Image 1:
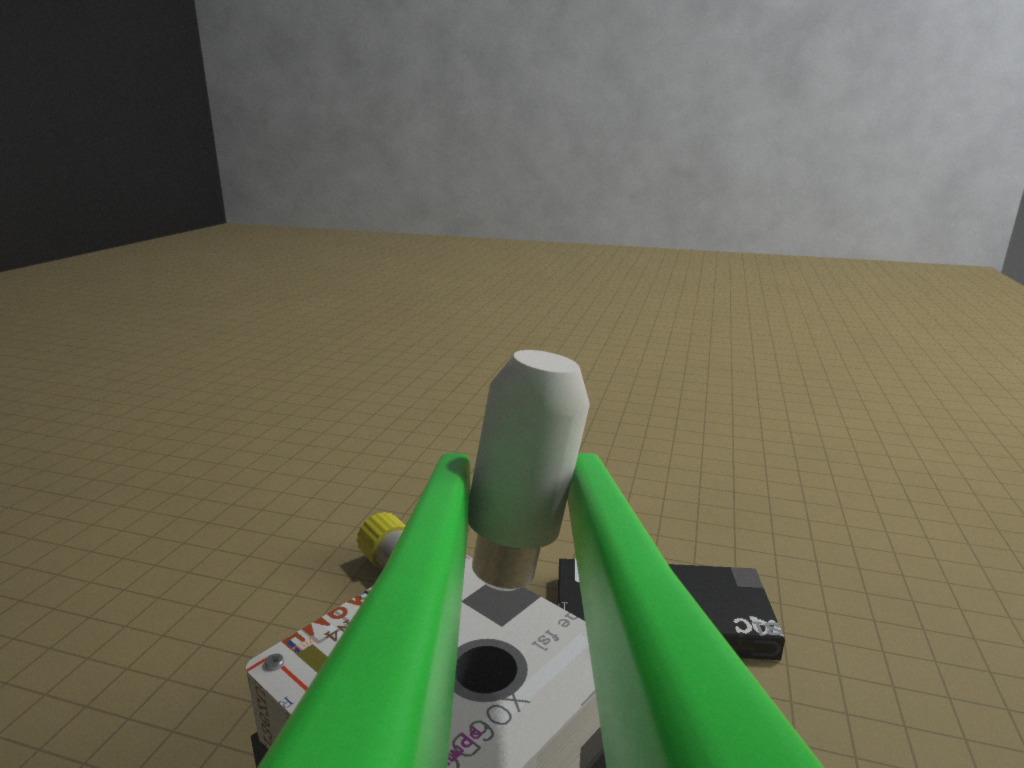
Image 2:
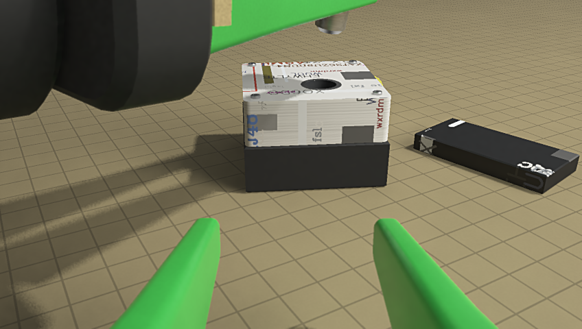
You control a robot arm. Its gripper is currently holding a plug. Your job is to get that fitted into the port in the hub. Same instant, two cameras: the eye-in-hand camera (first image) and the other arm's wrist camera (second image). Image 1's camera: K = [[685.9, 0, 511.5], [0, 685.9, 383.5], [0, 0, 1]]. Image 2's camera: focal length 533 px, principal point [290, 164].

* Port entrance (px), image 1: [485, 668]
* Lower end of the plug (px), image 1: [501, 577]
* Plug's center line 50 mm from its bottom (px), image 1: [546, 363]
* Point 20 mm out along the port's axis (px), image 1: [485, 598]
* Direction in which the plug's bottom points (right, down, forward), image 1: [-0.18, 0.93, 0.32]
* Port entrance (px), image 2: [321, 84]
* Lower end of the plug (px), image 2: [329, 30]
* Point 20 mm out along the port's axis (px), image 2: [322, 42]
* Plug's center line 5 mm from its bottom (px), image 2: [331, 19]
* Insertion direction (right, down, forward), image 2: [0.00, 0.91, 0.42]
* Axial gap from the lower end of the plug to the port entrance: 25.6 mm
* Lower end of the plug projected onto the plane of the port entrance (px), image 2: [327, 85]
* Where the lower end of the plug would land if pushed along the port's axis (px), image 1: [501, 667]

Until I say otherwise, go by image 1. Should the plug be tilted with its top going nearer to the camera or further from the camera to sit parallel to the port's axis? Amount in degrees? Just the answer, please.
Nearer, 2°

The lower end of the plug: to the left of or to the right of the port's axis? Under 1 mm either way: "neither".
Right

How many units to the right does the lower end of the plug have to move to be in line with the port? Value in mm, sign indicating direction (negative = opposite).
-3.6

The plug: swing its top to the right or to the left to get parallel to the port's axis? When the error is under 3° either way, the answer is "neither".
Left

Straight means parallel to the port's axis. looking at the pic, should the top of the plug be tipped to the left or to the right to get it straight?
left

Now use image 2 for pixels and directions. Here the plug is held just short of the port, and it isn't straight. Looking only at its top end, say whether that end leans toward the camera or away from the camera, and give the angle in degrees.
Toward the camera, 4°

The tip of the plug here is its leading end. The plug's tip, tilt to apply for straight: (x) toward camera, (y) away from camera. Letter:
x
